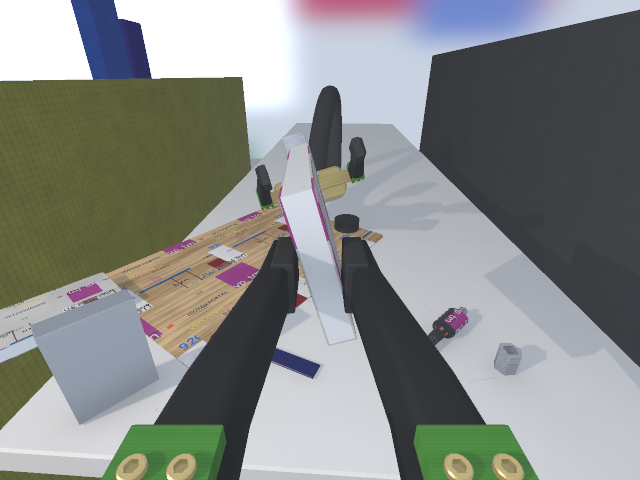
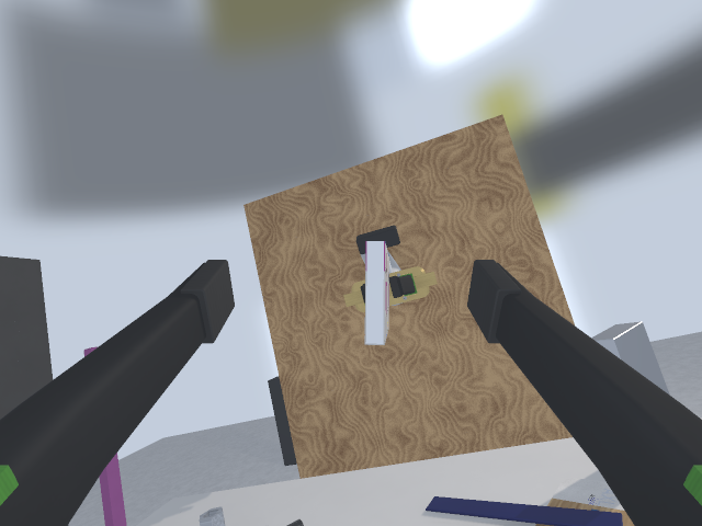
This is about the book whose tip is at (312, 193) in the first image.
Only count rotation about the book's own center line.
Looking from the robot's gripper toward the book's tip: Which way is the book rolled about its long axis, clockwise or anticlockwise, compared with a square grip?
anticlockwise

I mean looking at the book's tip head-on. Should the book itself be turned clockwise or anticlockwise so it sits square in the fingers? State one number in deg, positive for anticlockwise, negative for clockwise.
15

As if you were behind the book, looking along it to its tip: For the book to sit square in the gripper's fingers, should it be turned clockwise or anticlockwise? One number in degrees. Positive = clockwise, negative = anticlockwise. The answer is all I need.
15

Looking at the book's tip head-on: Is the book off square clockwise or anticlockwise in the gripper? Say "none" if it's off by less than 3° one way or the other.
clockwise
